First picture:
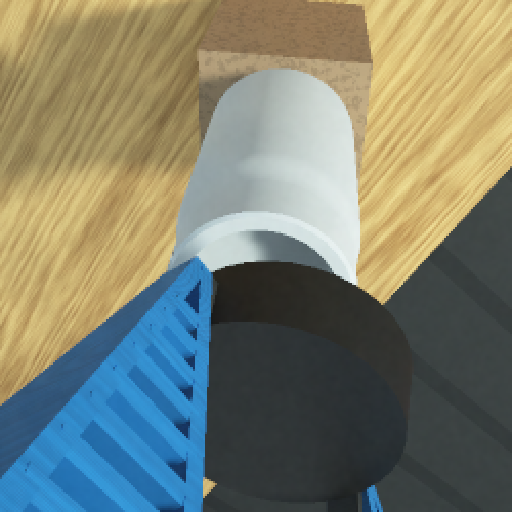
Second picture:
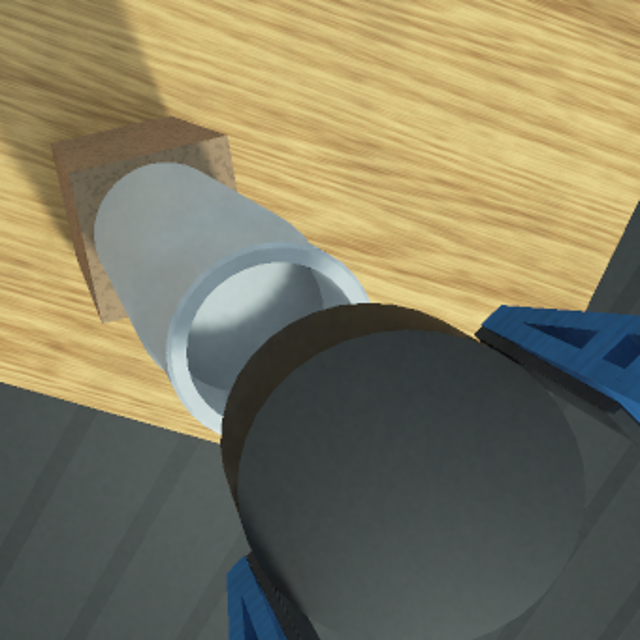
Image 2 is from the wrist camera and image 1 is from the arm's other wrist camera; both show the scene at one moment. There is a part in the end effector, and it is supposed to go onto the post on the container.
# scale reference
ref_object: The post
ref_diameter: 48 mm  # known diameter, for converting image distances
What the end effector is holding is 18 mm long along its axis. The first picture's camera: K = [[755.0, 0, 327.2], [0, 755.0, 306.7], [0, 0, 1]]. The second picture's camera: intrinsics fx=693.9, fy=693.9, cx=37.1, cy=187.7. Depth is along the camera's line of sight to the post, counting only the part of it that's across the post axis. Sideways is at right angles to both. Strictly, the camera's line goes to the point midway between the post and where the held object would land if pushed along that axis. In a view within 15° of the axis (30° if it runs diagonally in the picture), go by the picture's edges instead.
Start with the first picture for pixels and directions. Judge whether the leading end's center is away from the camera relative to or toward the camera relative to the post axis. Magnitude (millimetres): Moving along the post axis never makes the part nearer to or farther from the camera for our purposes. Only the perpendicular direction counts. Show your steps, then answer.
The first picture: leading end at (287, 359), post at (260, 300)
The second picture: leading end at (366, 443), post at (273, 347)
Let g be the gap along the axis, d the offset away from the first picture's camera, and s the offset to the right in the first picture
s ≈ 7.5 mm
In the first picture it looks 11.7 mm out along the axis: 0.56 g + 0.83 d - 0.03 s = 11.7
In the second picture it looks 23.0 mm out along the axis: 0.53 g - 0.46 d + 0.71 s = 23.0
Solving: g = 28.9 mm, d = -5.1 mm
So: Toward, 5.1 mm
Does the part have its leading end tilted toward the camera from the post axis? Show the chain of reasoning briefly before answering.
If it were straight, the part would be seen about 38° from end-on
It's seen about 47° from end-on
Its rear end leans 47 - 38 = 9° away from the camera, so its leading end points toward the camera
So: Yes
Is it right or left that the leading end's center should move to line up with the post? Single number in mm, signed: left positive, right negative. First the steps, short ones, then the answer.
Leading end at (287, 359), post at (260, 300)
Gap along the axis ≈ 28.8 mm
Pushed straight on, it lands at (293, 285)
Its miss has a component of 30.5 px right
Scale that way ≈ 4.08 px/mm
Offset = 30.5 / 4.08 = 7.5 mm
So: +7.5
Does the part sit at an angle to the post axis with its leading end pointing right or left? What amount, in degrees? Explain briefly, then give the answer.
Leading end at (287, 359)
10 mm back along its center line: (278, 393)
If it were straight, that would be at (285, 390)
The difference has a component of 6.5 px left
At about 4.95 px/mm, that's 6.5 / 4.95 = 1.3 mm
Its rear end leans asin(1.3 / 10) = 7° that way, so its leading end points right
So: Right, 7°
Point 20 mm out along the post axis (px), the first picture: (254, 349)
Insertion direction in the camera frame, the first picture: [0.00, -0.56, 0.83]
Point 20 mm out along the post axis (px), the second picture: (313, 389)
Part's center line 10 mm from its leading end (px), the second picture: (388, 469)
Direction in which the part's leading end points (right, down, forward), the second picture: [0.10, -0.08, 0.99]
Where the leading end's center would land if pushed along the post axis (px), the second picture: (299, 373)
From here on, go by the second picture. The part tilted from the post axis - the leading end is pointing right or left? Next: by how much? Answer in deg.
Right, 2°
